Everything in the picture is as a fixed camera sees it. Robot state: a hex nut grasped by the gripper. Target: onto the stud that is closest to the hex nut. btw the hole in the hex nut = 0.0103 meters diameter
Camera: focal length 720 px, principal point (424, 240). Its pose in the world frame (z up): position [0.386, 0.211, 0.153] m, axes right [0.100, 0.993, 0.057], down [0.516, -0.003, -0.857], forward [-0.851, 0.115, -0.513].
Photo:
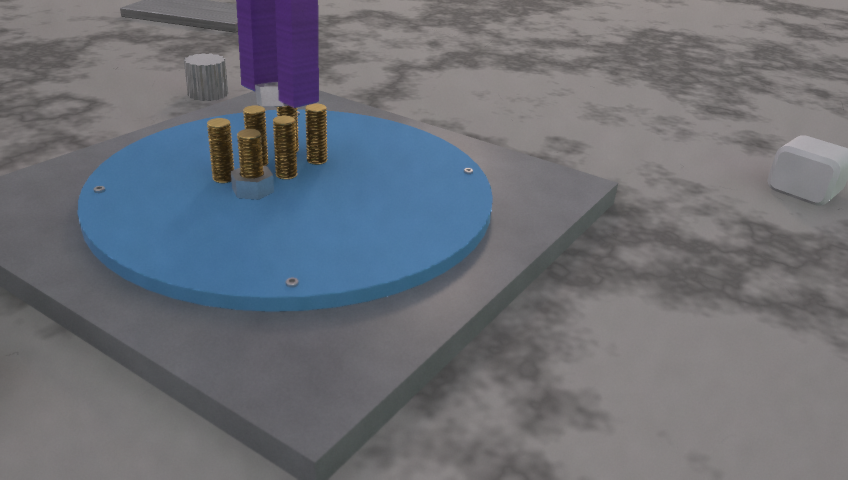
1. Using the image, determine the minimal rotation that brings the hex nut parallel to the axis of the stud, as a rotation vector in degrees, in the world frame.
[-4, 12, 0]
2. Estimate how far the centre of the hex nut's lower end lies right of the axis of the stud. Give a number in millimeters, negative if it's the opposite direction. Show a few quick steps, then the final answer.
Leading end at (278, 104), stud at (284, 119)
Gap along the axis ≈ 7.3 mm
Pushed straight on, it lands at (278, 119)
Its miss has a component of 5.3 px left
Scale that way ≈ 2.33 px/mm
Offset = 5.3 / 2.33 = 2.3 mm
Final answer: -2.3
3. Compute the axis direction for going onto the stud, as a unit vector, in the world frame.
[0.00, 0.00, -1.00]
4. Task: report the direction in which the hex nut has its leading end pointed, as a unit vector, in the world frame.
[0.21, 0.07, -0.97]
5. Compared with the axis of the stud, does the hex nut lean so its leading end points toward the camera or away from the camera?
Toward
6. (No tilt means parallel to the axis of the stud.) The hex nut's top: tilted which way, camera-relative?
Away from the camera.
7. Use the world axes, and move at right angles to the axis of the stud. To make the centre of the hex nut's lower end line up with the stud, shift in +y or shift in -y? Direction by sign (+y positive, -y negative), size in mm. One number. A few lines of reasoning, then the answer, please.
Move right ≈ 2.3 mm, along [-0.08, 1.00, 0.00]
Move away from the camera ≈ 0.5 mm, along [-1.00, -0.08, 0.00]
y: 2.3 × 1.0 + 0.5 × -0.08 = 2.3 mm
Final answer: +2.3
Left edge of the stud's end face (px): (272, 119)
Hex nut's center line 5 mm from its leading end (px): (276, 92)
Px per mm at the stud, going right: 2.3
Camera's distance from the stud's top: 32.5 cm
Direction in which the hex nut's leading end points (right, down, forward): [0.04, 0.94, 0.33]
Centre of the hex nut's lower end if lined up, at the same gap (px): (283, 103)
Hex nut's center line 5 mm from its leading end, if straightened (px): (277, 92)
